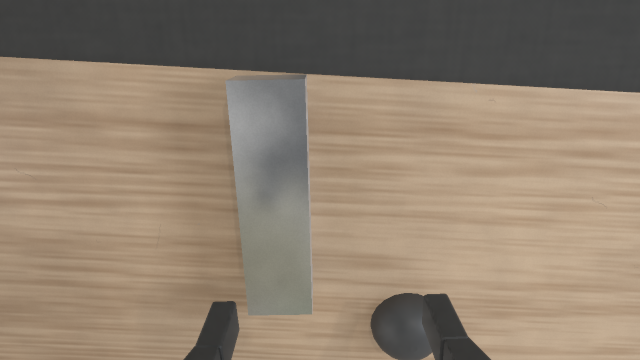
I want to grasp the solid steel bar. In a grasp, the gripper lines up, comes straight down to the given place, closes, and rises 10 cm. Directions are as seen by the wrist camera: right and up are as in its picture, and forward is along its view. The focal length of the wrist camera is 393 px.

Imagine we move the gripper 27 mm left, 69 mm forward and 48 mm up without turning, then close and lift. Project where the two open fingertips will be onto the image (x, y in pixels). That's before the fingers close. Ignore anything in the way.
[215, 189] and [342, 184]

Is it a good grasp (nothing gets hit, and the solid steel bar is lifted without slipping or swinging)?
Yes
